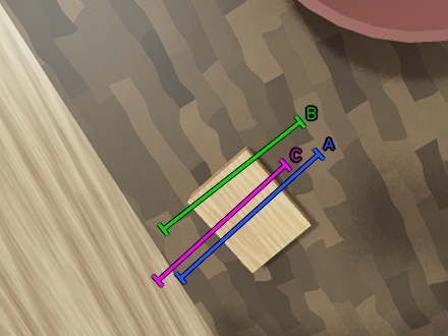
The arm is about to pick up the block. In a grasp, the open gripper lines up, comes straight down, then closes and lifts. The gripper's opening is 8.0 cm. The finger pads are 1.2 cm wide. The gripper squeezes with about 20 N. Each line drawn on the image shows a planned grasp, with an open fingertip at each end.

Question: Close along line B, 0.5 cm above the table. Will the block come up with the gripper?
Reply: Yes.
